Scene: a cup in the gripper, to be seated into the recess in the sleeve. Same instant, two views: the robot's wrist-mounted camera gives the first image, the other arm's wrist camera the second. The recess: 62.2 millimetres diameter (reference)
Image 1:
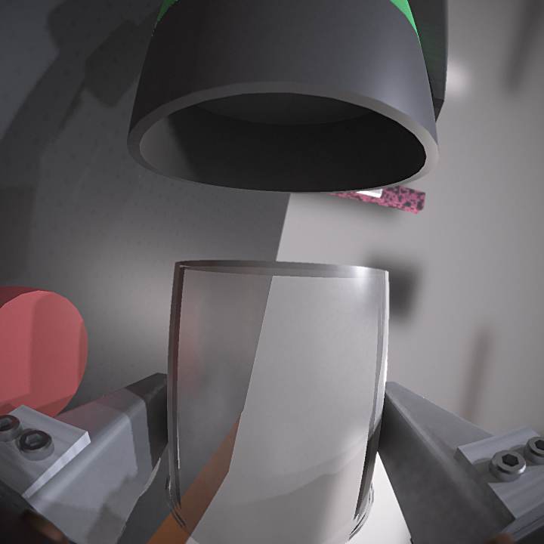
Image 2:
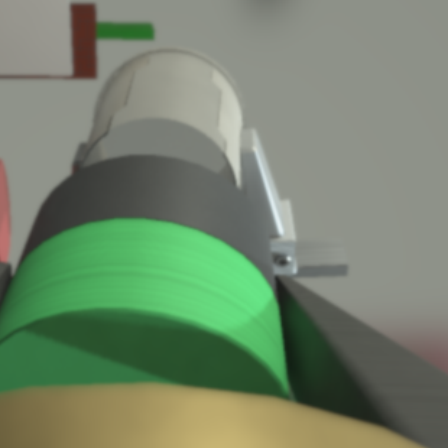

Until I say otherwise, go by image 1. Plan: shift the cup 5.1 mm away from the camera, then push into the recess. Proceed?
No. That move goes the wrong way. Tilt the cup's back end 7° away from the camera, pivoting on its leading end. Shift the cup 5.1 mm towards the camera. Then slide it straight in.
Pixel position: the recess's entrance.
(282, 164)
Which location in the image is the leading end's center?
(281, 269)
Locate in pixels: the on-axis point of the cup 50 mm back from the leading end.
(272, 453)
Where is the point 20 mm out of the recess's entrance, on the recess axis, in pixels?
(279, 252)
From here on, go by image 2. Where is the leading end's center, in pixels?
(155, 198)
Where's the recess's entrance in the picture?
(149, 261)
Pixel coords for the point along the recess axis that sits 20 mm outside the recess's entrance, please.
(154, 219)
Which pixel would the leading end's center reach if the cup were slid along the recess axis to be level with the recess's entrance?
(149, 246)
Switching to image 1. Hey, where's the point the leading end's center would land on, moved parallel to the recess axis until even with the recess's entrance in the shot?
(285, 170)
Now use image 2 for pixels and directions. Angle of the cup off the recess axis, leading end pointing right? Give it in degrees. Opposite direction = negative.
-1
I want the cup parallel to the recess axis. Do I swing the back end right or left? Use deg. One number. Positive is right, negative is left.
-1
